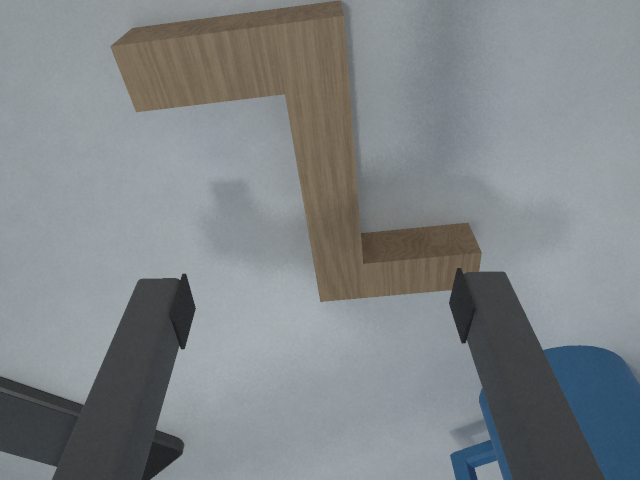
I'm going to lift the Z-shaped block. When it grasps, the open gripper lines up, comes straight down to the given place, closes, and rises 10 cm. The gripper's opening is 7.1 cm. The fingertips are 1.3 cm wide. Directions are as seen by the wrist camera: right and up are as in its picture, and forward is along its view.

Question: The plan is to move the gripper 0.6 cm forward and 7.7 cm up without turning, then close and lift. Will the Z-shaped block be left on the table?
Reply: Yes
